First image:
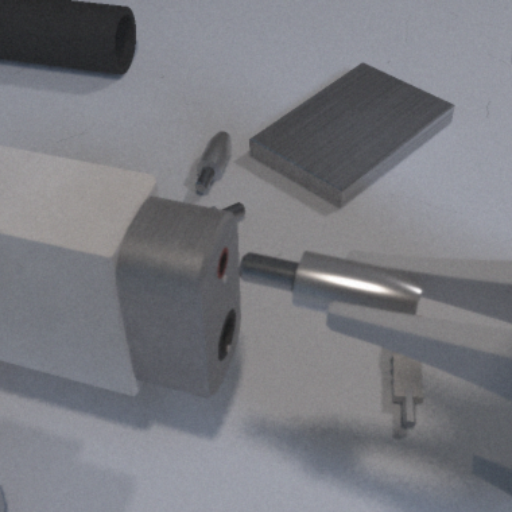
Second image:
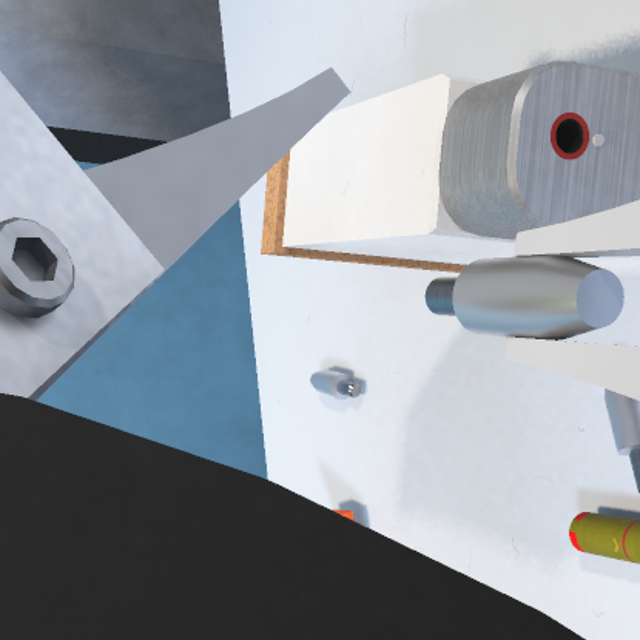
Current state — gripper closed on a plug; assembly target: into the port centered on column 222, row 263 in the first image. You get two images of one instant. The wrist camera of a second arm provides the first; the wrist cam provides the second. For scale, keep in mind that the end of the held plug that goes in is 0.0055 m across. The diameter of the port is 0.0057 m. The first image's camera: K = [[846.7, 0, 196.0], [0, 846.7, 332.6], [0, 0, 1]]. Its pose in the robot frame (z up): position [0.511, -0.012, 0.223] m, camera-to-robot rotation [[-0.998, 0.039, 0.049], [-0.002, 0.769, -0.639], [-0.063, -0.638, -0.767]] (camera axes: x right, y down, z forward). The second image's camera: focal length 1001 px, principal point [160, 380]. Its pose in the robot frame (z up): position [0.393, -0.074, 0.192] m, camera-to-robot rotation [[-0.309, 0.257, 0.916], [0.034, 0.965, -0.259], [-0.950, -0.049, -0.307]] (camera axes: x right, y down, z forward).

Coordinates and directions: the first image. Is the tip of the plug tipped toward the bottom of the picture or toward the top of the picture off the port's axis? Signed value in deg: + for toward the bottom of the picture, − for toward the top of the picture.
0
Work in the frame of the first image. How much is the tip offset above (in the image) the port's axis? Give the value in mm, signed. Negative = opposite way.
+0.3
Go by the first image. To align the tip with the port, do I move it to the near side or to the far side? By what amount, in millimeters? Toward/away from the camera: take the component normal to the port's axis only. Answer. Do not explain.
far side, 43.0 mm
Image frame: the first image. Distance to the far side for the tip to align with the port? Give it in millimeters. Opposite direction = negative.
+43.0
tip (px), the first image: [242, 265]
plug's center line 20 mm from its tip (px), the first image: [348, 289]
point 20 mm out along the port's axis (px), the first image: [304, 280]
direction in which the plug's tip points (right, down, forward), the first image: [-0.94, -0.23, 0.26]
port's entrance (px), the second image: [569, 136]
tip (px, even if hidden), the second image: [438, 296]
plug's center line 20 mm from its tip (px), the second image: [529, 297]
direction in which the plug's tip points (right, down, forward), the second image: [-0.31, -0.09, 0.95]
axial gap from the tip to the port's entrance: 15.0 mm
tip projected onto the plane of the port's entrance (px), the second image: [384, 295]
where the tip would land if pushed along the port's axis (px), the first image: [166, 249]
